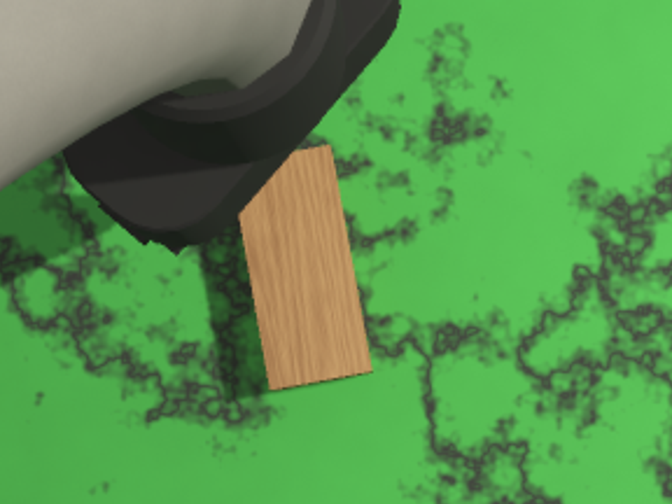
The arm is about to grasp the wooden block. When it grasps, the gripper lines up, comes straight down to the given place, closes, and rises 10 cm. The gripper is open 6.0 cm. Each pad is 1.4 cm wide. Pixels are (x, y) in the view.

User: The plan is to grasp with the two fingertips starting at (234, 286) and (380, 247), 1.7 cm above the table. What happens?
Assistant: It's held firmly, and lifts cleanly.
